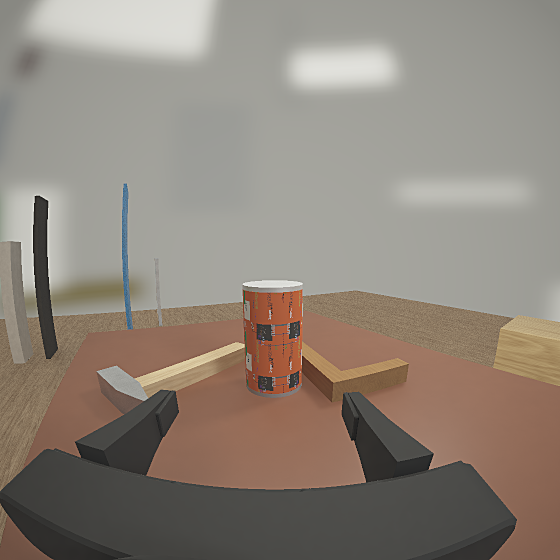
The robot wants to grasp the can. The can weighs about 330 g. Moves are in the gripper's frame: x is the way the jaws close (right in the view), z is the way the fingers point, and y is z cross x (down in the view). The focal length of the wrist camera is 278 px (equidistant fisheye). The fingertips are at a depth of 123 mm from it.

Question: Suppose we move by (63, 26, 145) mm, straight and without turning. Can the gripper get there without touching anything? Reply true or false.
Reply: true

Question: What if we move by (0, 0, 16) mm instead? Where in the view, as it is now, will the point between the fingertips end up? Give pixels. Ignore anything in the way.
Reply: (260, 390)

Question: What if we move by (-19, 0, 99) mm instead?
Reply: (243, 341)

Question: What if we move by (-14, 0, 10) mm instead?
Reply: (232, 395)

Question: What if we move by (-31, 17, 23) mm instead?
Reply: (209, 407)
